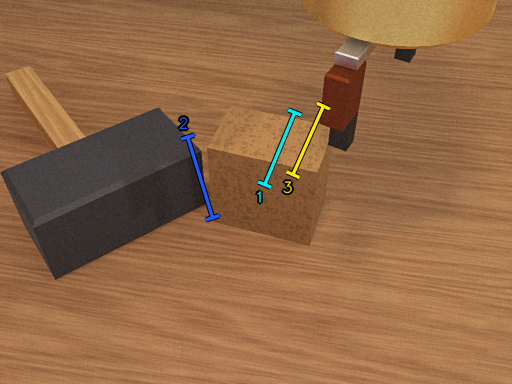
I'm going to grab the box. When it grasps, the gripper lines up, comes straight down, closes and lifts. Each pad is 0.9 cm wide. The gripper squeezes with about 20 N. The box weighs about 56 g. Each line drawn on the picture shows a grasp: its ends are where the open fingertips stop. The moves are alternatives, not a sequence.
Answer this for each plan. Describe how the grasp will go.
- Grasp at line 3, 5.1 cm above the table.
A finger hits the box on the way in.
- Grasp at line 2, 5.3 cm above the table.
A finger hits the mallet on the way in.
